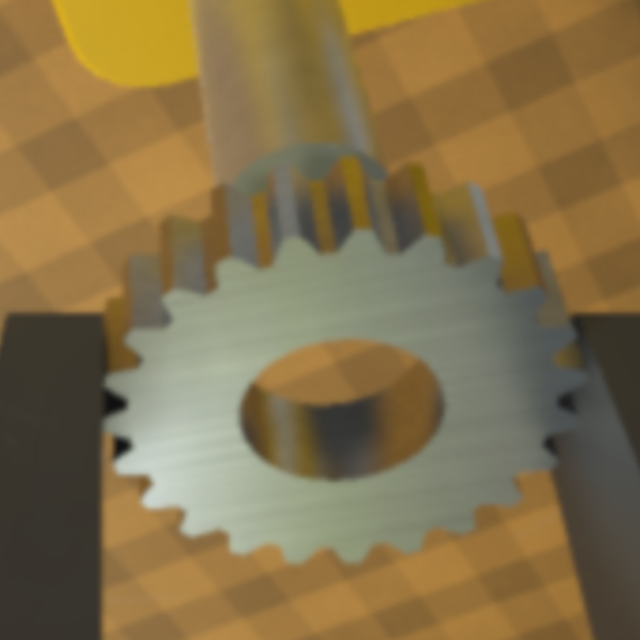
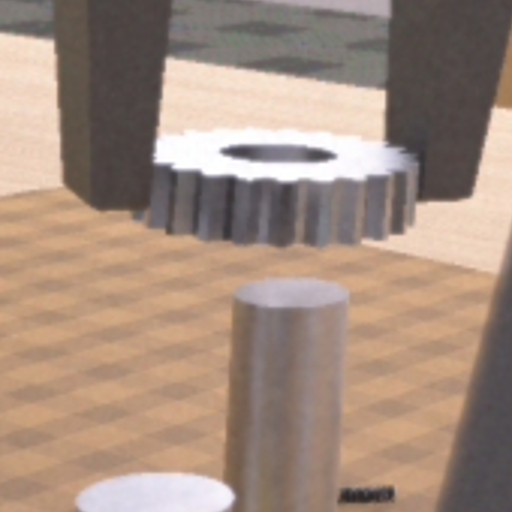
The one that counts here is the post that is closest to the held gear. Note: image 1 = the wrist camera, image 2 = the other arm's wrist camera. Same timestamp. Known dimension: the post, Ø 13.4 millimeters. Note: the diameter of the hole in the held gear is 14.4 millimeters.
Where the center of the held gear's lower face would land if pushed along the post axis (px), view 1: (314, 267)
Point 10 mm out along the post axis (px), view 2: (296, 207)
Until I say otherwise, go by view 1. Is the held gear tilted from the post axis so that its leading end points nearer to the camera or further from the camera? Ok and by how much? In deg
0°
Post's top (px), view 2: (291, 292)
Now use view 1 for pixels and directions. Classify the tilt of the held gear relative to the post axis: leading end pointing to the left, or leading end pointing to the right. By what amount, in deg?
2° right
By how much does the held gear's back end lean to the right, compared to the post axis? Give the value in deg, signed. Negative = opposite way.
-2
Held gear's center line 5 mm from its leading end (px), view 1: (337, 386)
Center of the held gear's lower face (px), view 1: (329, 336)
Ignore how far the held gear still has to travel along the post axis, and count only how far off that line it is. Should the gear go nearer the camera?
Yes
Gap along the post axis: 8 mm
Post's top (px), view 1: (308, 213)
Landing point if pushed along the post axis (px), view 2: (269, 281)
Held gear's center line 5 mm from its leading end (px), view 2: (276, 174)
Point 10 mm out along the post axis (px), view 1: (328, 303)
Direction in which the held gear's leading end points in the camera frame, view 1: [0.00, -0.61, 0.79]
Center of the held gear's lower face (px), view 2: (273, 216)
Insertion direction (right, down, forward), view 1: [-0.03, -0.60, 0.80]
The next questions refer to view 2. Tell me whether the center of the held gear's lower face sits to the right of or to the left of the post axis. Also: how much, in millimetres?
3 mm left
